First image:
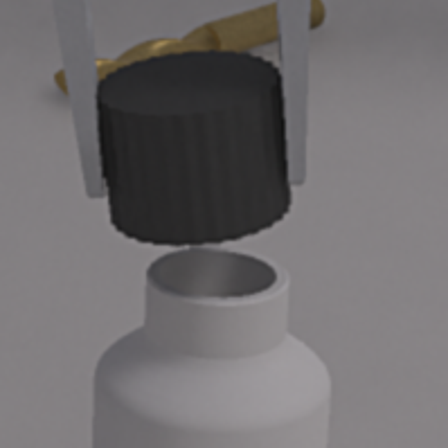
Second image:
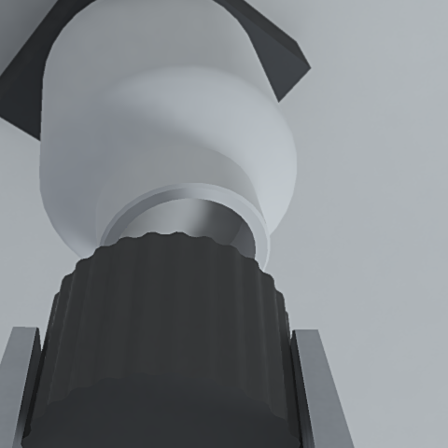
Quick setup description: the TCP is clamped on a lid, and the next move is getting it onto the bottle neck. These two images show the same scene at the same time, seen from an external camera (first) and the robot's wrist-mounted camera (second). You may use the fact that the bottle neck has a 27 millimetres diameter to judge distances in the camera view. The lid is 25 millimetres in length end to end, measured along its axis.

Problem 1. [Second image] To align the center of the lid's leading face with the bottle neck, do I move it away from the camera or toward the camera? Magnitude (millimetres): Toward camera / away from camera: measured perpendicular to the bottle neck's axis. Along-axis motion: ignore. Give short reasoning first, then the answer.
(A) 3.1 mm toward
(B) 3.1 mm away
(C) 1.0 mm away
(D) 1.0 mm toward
The second image: leading end at (169, 325), bottle neck at (185, 257)
The first image: leading end at (201, 209), bottle neck at (218, 273)
Let g be the gap along the axis, d the offset away from the second image's camera, and s the offset to the right in the second image
s ≈ -4.0 mm
In the second image it looks 9.1 mm out along the axis: 0.63 g + 0.78 d + 0.02 s = 9.1
In the first image it looks 11.6 mm out along the axis: 0.92 g - 0.39 d + 0.07 s = 11.6
Solving: g = 13.3 mm, d = 1.0 mm
So: D

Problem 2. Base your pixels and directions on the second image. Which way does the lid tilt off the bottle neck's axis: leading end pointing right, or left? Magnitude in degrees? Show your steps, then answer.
Leading end at (169, 325)
20 mm back along its center line: (163, 439)
If it were straight, that would be at (186, 437)
The difference has a component of 23.1 px left
At about 8.16 px/mm, that's 23.1 / 8.16 = 2.8 mm
Its tail end leans asin(2.8 / 20) = 8° that way, so its leading end points right
So: right, 8°

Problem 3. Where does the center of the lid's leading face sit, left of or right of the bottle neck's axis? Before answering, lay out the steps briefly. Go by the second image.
Leading end at (169, 325), bottle neck at (185, 257)
Gap along the axis ≈ 13.4 mm
Pushed straight on, it lands at (160, 266)
Its miss has a component of 25.8 px left
Scale that way ≈ 6.45 px/mm
Offset = 25.8 / 6.45 = 4.0 mm
So: left
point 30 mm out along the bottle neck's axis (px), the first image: (225, 122)
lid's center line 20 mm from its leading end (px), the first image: (190, 107)
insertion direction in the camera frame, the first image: [-0.06, 0.88, 0.46]
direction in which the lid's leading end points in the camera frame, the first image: [0.08, 0.87, 0.48]
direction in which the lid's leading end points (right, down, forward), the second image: [0.01, -0.57, 0.82]
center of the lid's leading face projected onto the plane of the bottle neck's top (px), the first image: (198, 276)
